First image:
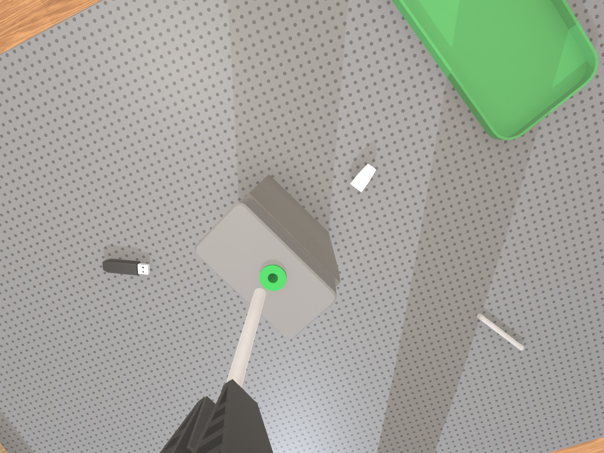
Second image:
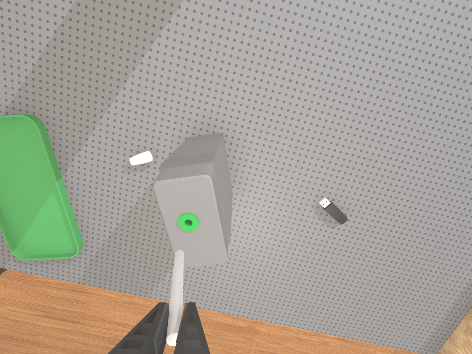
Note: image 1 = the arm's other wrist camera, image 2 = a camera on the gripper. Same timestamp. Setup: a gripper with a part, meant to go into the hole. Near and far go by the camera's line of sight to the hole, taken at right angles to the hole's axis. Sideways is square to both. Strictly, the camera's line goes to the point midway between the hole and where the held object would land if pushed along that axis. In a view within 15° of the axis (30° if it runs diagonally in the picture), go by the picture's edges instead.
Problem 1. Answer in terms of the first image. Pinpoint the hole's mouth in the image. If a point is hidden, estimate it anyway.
(272, 278)
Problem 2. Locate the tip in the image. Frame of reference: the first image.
(260, 292)
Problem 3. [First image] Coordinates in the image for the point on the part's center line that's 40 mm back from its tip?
(242, 356)
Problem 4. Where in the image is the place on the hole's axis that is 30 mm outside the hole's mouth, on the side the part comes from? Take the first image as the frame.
(263, 298)
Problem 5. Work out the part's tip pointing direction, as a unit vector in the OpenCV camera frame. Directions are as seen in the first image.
[0.08, -0.48, 0.87]
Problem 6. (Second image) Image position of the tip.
(179, 254)
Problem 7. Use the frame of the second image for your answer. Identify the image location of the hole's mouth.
(188, 222)
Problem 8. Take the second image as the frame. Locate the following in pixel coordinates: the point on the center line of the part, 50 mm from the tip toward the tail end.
(176, 301)
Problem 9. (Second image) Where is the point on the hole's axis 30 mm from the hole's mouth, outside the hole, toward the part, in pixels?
(181, 247)
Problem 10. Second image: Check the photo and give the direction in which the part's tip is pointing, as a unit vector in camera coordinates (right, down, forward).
[-0.19, -0.18, 0.97]
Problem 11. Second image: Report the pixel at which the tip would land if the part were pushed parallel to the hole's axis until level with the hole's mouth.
(187, 227)
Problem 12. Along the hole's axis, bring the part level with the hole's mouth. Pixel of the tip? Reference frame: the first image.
(270, 272)
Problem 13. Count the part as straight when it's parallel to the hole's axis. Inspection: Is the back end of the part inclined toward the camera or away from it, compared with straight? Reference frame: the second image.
The back end is inclined 16.4° toward the camera.
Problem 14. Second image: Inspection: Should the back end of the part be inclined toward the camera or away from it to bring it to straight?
The back end should be inclined 16.4° away from the camera.
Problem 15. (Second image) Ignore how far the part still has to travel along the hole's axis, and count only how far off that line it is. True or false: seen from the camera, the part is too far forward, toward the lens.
False
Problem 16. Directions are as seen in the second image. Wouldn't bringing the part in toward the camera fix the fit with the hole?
Yes
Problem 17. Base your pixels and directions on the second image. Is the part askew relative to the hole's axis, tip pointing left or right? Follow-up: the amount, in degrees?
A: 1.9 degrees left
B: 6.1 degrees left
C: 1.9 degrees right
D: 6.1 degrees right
B
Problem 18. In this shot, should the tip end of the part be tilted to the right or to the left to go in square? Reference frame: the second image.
It should be tilted to the right.
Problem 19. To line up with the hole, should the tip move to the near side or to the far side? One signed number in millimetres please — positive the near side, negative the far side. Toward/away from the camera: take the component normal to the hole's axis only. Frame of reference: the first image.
-3
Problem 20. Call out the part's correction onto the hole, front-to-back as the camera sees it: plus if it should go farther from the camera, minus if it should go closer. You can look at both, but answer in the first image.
+3 mm
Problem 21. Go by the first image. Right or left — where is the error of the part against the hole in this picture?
Left
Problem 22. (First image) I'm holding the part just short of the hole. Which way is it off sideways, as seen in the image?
Left.
